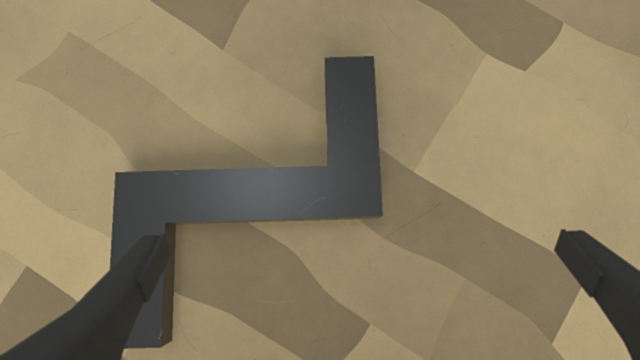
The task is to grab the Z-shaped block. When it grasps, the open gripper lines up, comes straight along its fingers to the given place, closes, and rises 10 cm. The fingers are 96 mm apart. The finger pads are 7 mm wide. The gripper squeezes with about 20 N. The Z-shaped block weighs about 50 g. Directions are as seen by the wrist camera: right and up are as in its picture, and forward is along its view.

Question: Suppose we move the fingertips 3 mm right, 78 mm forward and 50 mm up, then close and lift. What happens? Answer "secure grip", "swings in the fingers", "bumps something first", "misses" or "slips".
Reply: secure grip

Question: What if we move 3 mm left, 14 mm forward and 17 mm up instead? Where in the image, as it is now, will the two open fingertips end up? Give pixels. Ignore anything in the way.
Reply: [178, 175] and [518, 171]

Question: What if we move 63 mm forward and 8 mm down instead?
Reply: [226, 239] and [466, 236]

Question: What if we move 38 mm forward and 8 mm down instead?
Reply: [209, 250] and [492, 247]

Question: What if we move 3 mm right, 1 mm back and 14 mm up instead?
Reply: [179, 189] and [569, 184]

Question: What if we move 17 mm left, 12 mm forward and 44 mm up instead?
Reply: [121, 76] and [469, 72]
